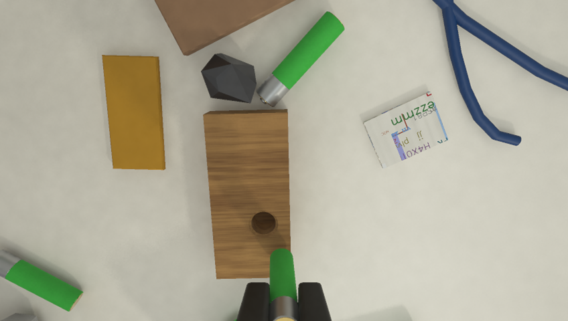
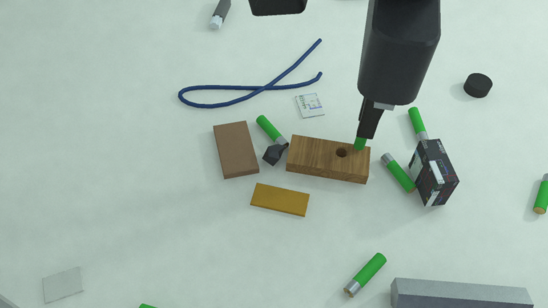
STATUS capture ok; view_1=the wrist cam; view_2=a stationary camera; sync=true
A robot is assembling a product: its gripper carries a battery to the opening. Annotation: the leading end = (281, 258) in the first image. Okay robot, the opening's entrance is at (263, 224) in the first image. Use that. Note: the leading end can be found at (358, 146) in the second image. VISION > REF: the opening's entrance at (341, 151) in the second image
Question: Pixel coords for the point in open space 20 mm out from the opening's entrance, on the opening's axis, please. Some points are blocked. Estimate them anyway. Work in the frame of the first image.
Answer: (260, 245)

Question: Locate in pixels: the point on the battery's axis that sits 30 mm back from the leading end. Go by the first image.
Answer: (283, 301)

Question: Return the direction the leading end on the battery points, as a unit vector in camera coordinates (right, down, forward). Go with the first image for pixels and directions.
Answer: [-0.03, -0.26, 0.96]

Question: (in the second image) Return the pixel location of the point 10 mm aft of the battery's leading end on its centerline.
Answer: (361, 139)

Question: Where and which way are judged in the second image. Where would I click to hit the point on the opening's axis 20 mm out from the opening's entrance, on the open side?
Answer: (344, 138)

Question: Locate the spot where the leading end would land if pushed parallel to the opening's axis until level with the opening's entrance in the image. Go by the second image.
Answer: (358, 148)

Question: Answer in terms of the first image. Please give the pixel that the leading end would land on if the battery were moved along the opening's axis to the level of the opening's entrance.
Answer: (281, 255)

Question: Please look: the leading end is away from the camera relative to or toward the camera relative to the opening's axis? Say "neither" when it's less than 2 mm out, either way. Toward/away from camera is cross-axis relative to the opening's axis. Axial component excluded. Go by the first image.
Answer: Away

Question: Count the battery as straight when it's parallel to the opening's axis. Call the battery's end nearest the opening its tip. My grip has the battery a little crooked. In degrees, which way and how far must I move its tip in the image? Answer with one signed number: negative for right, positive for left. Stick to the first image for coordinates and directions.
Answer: -2°

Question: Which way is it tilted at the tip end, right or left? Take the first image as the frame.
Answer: left
